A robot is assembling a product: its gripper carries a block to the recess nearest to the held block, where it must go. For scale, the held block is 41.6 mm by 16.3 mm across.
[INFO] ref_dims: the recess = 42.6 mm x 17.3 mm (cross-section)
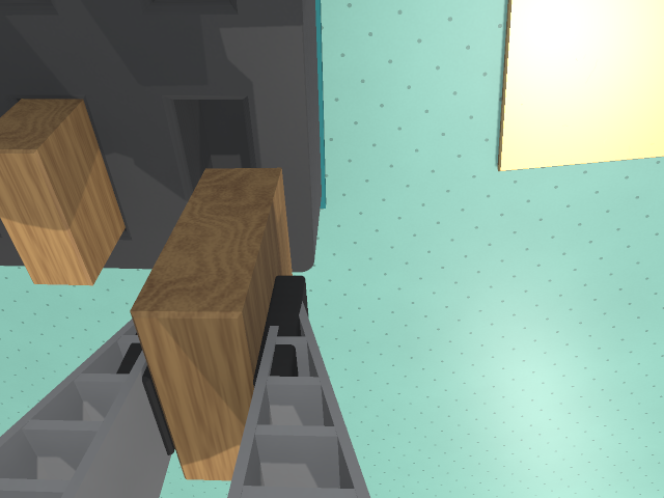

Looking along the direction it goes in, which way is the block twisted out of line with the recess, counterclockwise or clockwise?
It's twisted 1.5° counterclockwise out of line.
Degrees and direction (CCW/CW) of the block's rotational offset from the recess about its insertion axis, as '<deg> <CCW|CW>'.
1.5 CCW
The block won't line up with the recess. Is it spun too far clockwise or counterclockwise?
It's spun 1.5° too far counterclockwise.
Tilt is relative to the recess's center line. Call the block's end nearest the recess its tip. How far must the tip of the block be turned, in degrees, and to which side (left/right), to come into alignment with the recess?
1.9 degrees, left
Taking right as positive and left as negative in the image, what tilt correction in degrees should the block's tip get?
-1.9°
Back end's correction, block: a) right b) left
a
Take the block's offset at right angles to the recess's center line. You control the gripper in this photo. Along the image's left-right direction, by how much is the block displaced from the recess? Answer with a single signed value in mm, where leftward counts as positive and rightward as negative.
-13.9 mm
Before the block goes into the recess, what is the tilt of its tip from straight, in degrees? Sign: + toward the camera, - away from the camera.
-4.9°
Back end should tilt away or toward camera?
away
